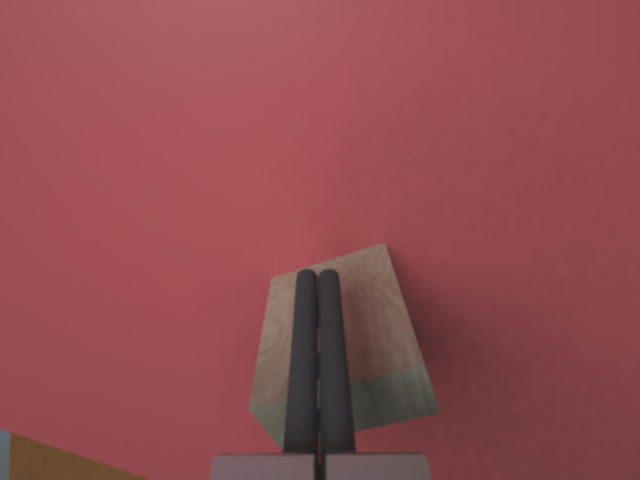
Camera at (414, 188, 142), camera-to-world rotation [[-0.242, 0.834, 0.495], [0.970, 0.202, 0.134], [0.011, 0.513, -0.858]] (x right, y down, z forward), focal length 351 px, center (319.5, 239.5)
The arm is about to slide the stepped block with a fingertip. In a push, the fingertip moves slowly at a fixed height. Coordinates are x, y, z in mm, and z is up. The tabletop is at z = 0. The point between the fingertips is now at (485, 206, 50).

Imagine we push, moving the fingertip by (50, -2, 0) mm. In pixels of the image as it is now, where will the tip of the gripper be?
(282, 382)

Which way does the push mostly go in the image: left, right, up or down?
down

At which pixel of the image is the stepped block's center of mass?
(344, 333)

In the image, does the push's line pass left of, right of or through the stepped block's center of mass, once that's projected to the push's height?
Left of it

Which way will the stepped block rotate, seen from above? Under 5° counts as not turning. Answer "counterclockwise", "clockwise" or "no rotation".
counterclockwise

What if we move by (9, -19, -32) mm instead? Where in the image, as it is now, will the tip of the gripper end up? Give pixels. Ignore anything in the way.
(268, 247)

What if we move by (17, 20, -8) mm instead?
(357, 318)
